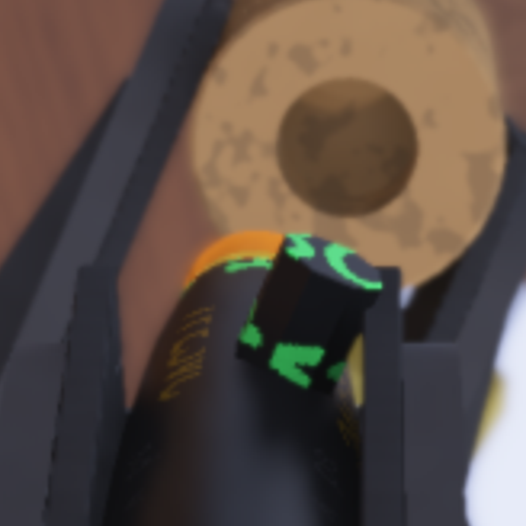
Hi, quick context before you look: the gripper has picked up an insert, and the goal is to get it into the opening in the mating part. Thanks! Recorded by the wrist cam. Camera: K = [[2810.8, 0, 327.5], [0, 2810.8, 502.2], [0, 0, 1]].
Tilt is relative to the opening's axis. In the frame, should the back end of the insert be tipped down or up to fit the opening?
up
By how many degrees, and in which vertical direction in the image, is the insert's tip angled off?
4° up
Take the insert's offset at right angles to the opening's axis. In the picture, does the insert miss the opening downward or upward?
It misses downward in the picture.
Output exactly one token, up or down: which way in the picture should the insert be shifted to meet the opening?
up
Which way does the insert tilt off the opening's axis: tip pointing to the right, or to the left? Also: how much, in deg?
Left, 1°
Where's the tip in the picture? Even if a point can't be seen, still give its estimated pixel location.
(257, 300)
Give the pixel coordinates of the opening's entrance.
(347, 148)
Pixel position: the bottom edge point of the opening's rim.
(346, 217)
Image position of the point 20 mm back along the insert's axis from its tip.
(243, 430)
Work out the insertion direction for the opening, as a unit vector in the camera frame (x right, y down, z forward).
[0.03, -0.34, 0.94]
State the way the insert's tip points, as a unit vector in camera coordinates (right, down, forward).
[0.01, -0.41, 0.91]
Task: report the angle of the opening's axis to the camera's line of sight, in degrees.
13°
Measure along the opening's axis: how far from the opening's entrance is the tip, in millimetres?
Unclear from nearly end-on: about 17 to 37 mm. A look from the side would settle it.
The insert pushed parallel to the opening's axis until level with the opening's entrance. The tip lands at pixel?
(280, 188)
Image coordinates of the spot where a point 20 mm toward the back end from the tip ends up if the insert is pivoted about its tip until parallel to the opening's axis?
(237, 403)
